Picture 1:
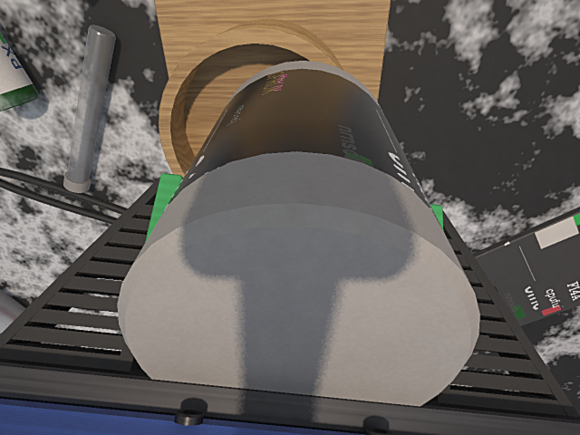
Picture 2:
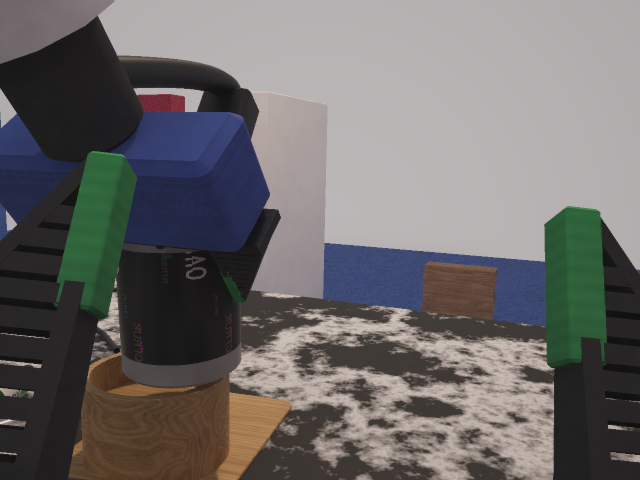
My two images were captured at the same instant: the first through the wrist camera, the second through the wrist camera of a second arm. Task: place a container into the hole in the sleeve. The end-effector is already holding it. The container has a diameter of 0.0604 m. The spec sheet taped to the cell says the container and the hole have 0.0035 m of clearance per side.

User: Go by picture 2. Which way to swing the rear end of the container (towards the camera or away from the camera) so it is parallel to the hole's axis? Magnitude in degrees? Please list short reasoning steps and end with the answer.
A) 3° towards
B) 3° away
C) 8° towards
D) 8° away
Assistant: If it were straight, the container would be seen about 70° from end-on
It's seen about 67° from end-on
Its rear end leans 70 - 67 = 3° towards the camera, so its leading end points away from the camera
=> B
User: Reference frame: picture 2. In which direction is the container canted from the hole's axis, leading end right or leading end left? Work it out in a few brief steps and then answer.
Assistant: Leading end at (183, 364)
50 mm back along its center line: (179, 271)
If it were straight, that would be at (182, 270)
The difference has a component of 3.3 px left
At about 2.03 px/mm, that's 3.3 / 2.03 = 1.6 mm
Its rear end leans asin(1.6 / 50) = 2° that way, so its leading end points right
=> Right
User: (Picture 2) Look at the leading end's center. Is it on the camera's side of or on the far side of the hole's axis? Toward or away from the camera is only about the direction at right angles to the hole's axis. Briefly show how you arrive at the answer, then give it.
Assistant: Picture 2: leading end at (183, 364), hole at (157, 369)
Picture 1: leading end at (301, 149), hole at (260, 144)
Let g be the gap along the axis, d the offset away from picture 2's camera, and s the offset to the right in picture 2
s ≈ 13.4 mm
In picture 2 it looks 1.8 mm out along the axis: 0.94 g + 0.35 d - 0.01 s = 1.8
In picture 1 it looks -2.6 mm out along the axis: 0.37 g - 0.62 d - 0.69 s = -2.6
Solving: g = 4.9 mm, d = -7.8 mm
=> Camera's side
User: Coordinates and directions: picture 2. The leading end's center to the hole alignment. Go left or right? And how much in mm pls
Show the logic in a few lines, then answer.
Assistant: Leading end at (183, 364), hole at (157, 369)
Gap along the axis ≈ 5.0 mm
Pushed straight in, it lands at (183, 373)
Its miss has a component of 26.4 px right
Scale that way ≈ 1.96 px/mm
Offset = 26.4 / 1.96 = 13.5 mm
=> Left, 13.5 mm
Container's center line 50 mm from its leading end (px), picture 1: (298, 236)
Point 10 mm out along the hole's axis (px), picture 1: (257, 154)
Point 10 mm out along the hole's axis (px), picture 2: (156, 351)
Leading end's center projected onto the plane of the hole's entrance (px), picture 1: (301, 144)
